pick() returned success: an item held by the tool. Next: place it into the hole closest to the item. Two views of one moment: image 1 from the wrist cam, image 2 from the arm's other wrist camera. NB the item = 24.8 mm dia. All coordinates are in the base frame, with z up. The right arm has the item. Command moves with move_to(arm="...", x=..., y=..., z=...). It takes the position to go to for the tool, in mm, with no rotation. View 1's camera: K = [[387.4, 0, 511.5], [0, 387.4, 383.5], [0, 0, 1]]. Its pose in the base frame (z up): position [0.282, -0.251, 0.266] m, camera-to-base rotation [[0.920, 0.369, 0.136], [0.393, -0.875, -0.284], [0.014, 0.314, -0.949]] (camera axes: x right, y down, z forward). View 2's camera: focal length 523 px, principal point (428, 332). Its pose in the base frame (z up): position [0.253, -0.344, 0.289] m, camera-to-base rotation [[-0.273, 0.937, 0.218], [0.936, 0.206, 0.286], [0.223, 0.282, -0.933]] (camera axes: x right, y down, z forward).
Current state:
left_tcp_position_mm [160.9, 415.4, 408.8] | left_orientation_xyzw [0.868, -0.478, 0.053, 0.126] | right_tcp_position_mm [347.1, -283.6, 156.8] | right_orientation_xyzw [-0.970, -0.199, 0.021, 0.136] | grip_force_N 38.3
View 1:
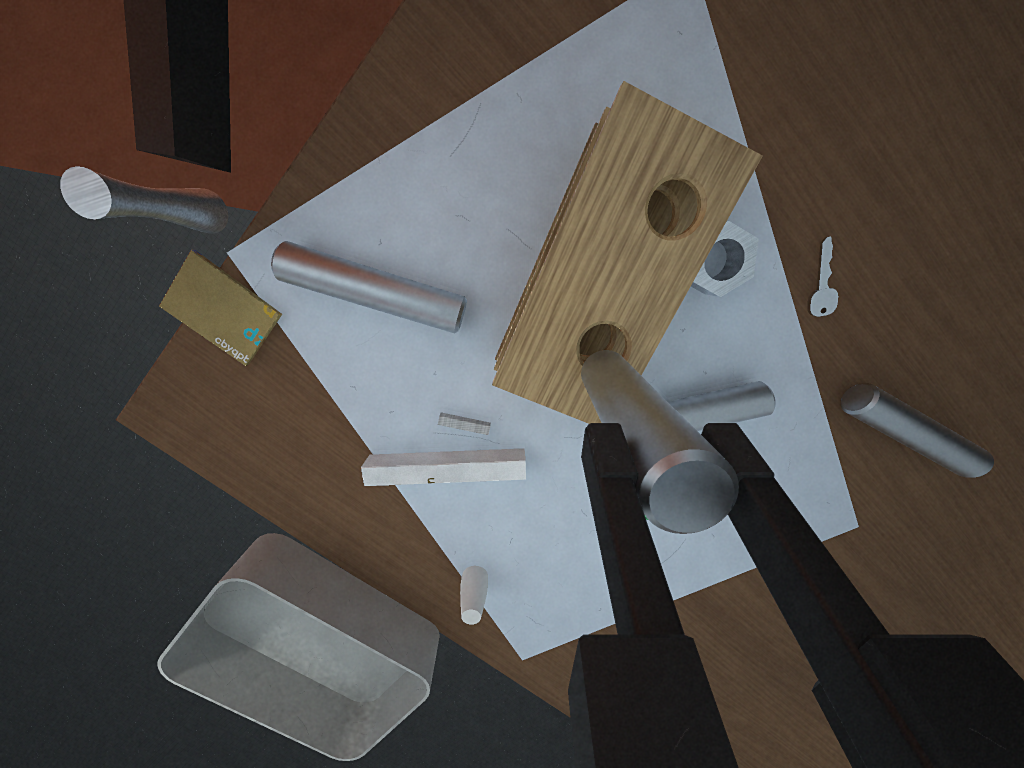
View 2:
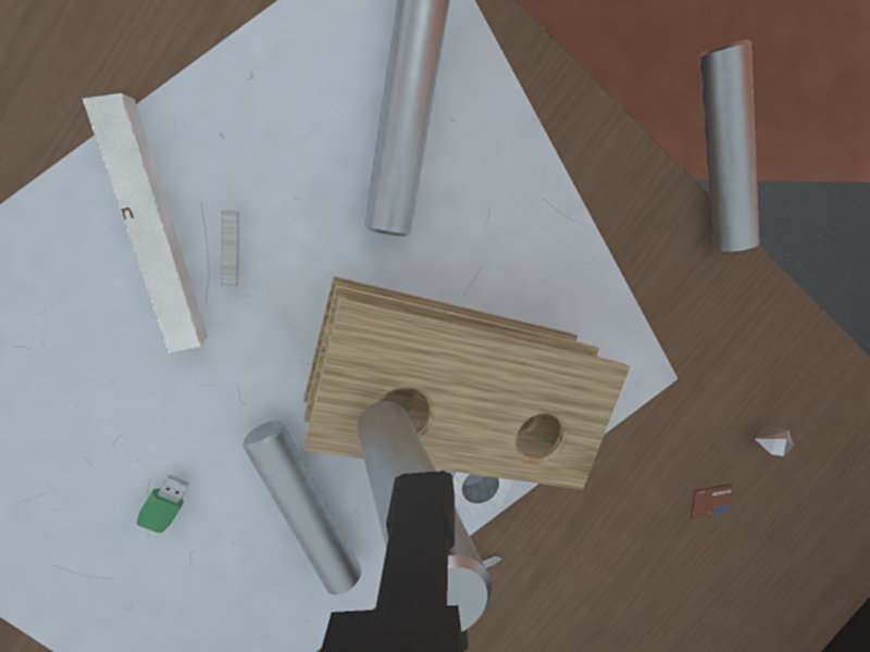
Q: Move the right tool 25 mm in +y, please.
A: move_to(arm="right", x=347.1, y=-258.6, z=156.8)

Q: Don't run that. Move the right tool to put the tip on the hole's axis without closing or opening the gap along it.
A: move_to(arm="right", x=343.1, y=-272.8, z=156.8)
